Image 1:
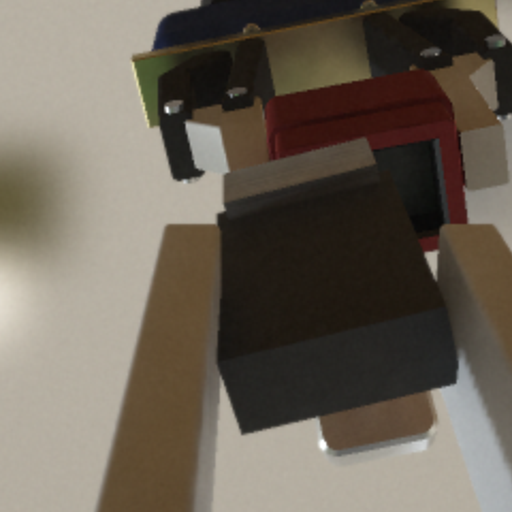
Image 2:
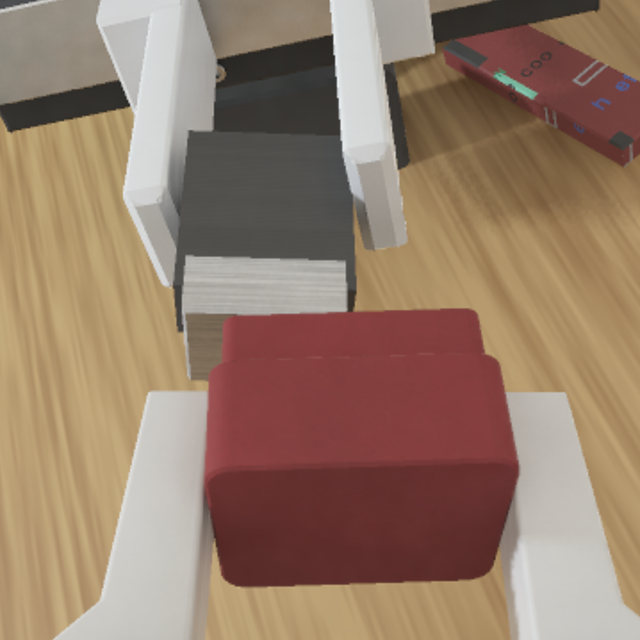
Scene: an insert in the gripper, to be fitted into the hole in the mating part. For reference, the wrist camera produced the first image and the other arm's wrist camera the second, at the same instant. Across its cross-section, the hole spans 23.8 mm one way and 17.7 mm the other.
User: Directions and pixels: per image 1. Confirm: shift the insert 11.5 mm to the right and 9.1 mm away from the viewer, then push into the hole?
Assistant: No. Swing the insert's back end 3 degrees toward the viewer, pivoting on its leading end. Twist it 4 degrees clockwise, as seen from its back end. Then make that move, and push it straight in.
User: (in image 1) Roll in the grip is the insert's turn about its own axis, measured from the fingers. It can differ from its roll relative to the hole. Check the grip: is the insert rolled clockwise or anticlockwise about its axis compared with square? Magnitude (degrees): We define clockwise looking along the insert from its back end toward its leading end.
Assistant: Anticlockwise, 15 degrees
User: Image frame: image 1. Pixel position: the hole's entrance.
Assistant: [375, 199]
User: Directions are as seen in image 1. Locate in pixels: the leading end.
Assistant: [306, 199]
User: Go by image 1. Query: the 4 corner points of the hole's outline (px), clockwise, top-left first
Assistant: [301, 167], [434, 142], [446, 230], [318, 252]
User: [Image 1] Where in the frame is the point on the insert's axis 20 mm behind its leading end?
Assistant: [320, 267]
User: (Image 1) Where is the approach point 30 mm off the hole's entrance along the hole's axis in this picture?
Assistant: [405, 292]
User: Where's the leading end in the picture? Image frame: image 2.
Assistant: [263, 350]
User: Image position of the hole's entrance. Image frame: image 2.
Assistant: [349, 374]
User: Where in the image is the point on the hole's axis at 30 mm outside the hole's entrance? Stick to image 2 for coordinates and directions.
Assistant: [338, 221]
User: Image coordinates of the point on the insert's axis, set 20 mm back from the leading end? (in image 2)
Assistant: [266, 251]
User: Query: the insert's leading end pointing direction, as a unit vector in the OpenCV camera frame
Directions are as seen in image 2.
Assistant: [0.00, 0.82, -0.58]
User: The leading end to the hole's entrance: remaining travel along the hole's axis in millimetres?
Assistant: 11.8 mm
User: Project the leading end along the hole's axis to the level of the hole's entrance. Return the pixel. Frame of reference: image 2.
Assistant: [263, 414]
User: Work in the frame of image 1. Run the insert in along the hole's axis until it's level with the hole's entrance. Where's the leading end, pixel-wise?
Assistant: [301, 169]
